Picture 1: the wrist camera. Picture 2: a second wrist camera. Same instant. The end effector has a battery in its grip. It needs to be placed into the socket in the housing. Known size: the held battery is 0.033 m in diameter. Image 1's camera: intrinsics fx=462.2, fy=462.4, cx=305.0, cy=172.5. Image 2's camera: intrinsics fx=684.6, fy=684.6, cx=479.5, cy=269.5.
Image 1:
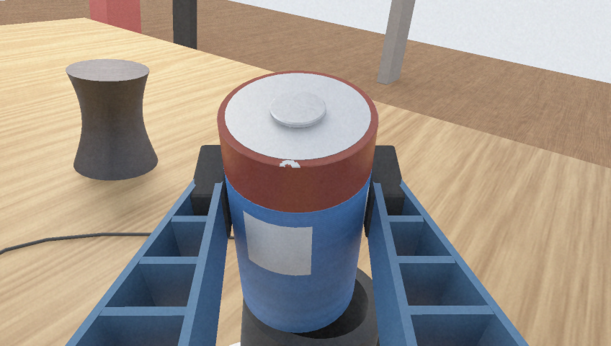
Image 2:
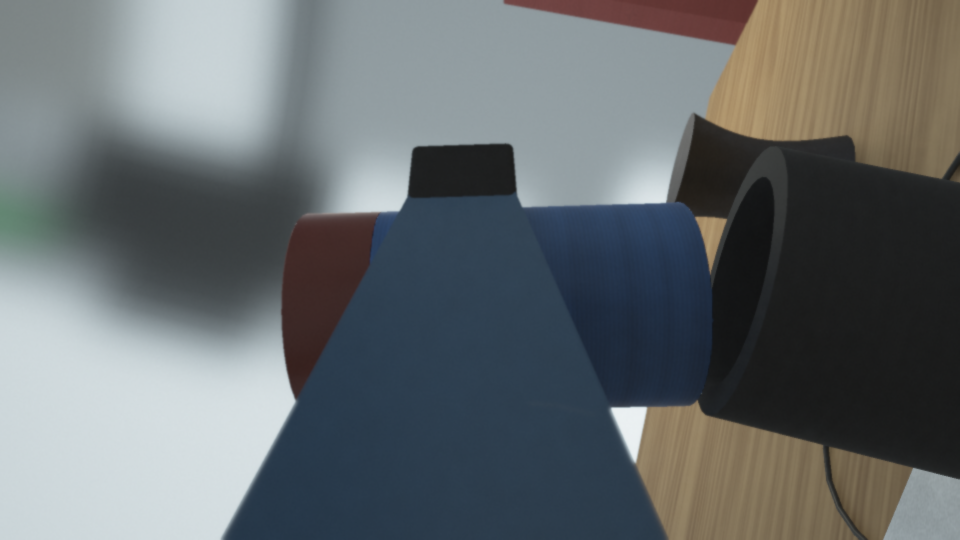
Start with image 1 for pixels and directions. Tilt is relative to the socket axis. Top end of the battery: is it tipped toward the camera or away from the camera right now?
toward
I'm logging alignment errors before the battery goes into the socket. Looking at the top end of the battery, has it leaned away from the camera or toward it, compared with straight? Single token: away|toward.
toward
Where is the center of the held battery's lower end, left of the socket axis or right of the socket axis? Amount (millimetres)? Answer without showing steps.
5.4 mm left
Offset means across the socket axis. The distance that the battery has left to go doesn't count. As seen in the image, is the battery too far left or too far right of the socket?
Too far left
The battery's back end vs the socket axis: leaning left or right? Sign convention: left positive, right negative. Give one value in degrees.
+4
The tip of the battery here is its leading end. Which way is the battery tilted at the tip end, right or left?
Right
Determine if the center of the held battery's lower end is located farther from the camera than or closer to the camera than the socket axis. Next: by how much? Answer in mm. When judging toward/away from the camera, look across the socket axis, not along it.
2.4 mm closer
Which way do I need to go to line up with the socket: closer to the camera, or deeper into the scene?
Deeper into the scene.
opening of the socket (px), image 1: (314, 295)
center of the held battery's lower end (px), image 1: (297, 281)
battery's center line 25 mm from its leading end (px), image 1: (297, 225)
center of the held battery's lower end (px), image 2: (681, 303)
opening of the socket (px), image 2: (734, 281)
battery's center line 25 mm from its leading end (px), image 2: (528, 307)
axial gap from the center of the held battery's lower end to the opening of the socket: 6.8 mm
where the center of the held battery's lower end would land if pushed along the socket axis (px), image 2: (723, 313)
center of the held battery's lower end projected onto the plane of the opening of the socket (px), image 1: (295, 298)
